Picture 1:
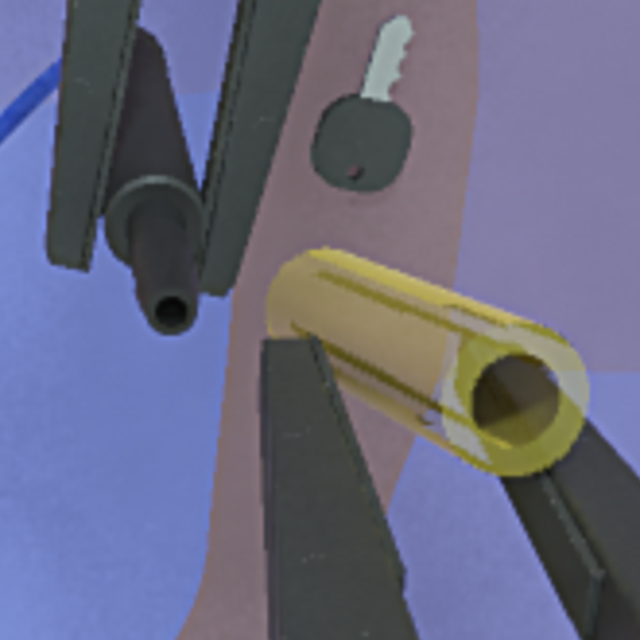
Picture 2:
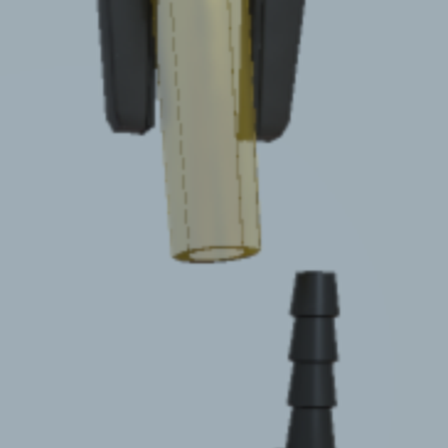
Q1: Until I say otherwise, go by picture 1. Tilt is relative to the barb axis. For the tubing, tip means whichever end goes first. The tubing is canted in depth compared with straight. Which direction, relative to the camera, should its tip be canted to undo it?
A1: Toward the camera
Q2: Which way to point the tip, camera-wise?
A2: Toward the camera.
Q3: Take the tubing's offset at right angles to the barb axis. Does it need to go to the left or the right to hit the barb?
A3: left
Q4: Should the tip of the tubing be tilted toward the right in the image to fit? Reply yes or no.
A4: yes
